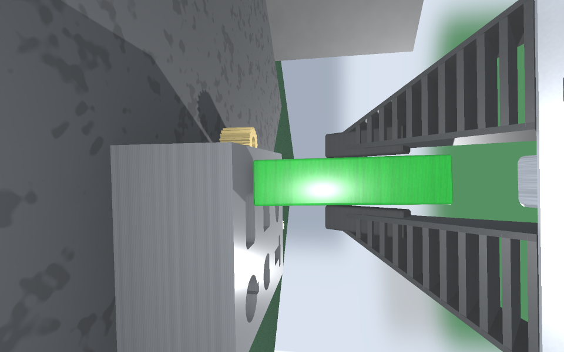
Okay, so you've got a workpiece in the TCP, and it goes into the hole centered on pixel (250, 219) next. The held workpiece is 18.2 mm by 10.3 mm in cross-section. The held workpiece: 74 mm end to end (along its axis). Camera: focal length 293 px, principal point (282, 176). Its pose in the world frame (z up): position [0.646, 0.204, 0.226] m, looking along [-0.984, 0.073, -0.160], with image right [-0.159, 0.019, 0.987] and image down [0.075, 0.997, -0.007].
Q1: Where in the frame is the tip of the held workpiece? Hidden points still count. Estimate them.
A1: (255, 182)
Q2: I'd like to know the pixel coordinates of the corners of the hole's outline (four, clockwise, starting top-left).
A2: (245, 194), (254, 191), (255, 241), (246, 251)
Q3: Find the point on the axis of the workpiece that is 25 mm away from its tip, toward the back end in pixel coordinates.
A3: (317, 181)
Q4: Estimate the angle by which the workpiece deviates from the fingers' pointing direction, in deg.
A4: 36
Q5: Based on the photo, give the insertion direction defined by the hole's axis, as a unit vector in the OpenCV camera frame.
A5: [-0.99, 0.01, 0.16]
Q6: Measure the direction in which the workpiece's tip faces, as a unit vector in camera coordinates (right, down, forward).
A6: [-0.99, 0.02, 0.13]
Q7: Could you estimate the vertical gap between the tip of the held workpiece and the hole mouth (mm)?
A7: 1.5
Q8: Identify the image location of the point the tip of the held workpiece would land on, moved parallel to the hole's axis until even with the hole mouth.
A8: (252, 183)
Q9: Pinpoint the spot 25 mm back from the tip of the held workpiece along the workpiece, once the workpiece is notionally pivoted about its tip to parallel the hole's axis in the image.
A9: (317, 182)
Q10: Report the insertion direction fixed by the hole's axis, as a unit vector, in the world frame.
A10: [0.00, 0.00, -1.00]
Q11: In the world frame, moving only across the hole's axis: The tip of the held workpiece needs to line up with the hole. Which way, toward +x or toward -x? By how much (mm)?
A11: 3.7 mm +x
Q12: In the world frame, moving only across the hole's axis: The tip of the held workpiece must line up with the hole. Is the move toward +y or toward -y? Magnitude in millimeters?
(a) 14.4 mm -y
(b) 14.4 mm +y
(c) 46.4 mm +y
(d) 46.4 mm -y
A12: b
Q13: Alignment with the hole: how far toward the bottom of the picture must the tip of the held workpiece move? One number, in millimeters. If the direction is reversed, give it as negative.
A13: 14.8
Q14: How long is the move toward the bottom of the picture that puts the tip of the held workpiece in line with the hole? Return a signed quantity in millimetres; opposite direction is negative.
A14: 14.8
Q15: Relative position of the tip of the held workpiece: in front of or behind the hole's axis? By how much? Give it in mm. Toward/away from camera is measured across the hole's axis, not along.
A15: 1.4 mm behind
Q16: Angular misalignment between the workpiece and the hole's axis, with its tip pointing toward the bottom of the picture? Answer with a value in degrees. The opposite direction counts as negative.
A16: 1
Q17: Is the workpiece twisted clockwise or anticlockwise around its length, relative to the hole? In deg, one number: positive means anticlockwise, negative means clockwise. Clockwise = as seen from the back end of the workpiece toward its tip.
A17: -3
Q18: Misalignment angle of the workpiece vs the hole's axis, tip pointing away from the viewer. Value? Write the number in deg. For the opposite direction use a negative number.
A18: -2
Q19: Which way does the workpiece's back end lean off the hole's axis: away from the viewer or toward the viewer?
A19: away
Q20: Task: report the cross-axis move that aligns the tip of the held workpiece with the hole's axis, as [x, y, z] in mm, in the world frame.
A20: [3.7, 14.4, 0.0]
